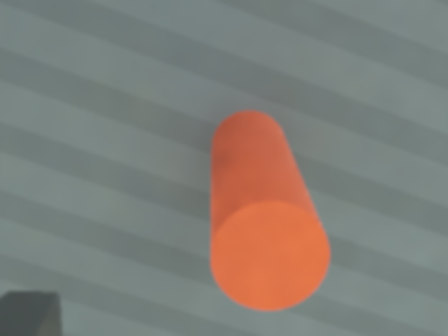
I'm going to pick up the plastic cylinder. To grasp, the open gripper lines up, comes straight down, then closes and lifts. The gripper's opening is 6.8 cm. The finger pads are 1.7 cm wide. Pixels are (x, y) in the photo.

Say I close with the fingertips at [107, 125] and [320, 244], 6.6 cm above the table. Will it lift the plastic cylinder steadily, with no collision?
Yes.
